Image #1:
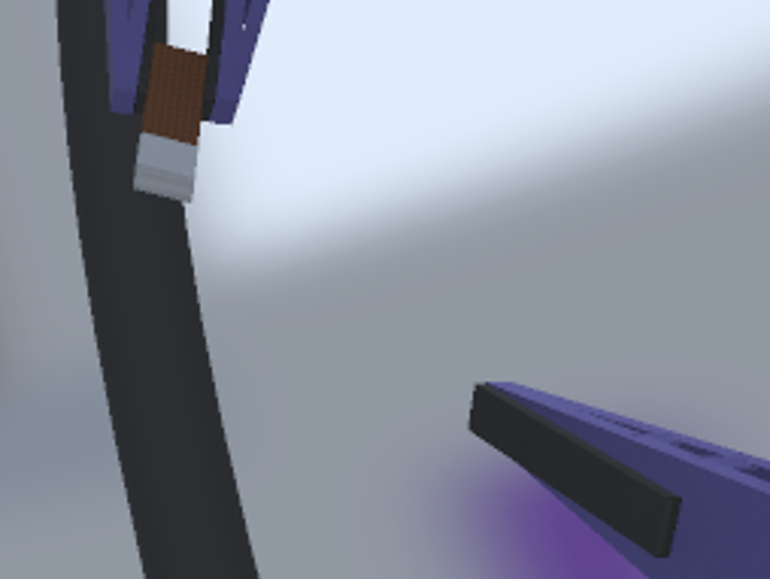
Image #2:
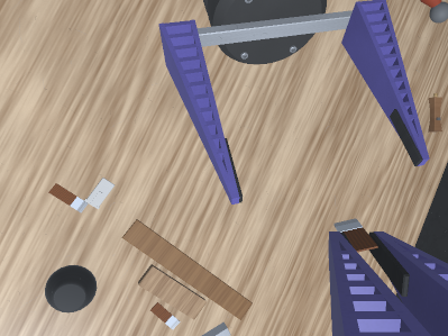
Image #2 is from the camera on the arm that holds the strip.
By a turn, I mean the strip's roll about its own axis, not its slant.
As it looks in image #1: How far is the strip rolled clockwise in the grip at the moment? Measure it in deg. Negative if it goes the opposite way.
13.8
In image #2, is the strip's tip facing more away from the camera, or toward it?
Away
